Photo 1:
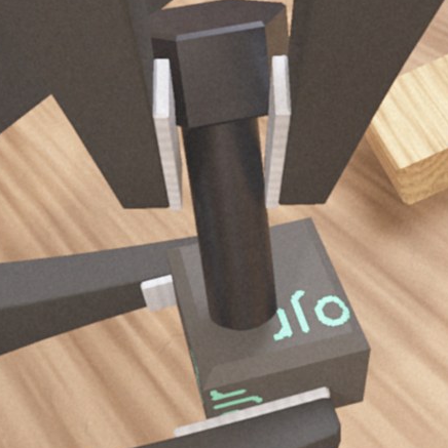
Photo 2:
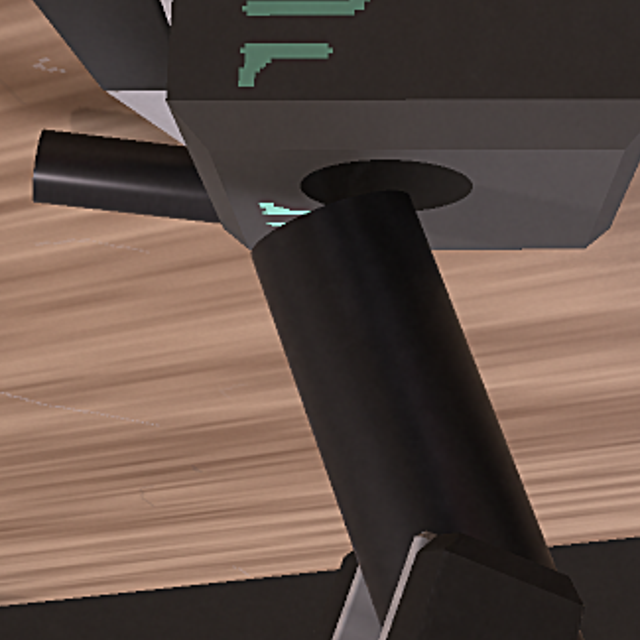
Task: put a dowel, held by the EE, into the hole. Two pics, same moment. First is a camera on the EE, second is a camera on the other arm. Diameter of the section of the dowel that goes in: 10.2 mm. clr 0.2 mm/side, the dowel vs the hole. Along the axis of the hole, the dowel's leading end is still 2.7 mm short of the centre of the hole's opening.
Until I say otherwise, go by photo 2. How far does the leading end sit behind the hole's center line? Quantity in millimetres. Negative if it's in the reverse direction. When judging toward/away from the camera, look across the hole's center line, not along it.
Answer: -0.4

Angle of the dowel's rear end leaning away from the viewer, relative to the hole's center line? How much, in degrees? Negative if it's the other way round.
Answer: 1
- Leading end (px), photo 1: x=243, y=309
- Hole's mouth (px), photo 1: x=241, y=302
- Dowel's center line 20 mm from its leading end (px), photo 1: x=227, y=187
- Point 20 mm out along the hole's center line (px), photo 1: x=234, y=213
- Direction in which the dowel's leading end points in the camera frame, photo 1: [0.12, 0.88, 0.47]
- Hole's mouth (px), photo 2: x=386, y=187
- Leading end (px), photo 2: x=331, y=227
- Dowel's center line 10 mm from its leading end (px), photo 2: x=389, y=384
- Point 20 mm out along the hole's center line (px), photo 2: x=384, y=526
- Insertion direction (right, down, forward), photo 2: [0.00, -0.94, 0.34]
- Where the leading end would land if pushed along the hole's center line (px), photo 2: x=332, y=184
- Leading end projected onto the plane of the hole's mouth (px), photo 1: x=243, y=319
